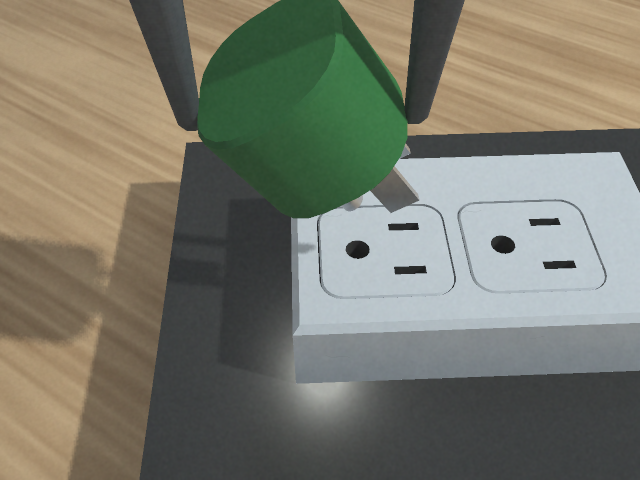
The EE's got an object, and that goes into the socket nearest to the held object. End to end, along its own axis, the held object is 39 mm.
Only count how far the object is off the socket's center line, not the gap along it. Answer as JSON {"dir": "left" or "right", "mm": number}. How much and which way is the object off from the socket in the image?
{"dir": "left", "mm": 2.1}

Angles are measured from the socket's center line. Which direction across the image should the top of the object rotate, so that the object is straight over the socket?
Right

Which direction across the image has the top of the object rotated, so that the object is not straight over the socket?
Left

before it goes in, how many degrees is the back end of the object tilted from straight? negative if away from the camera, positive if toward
+9.4°
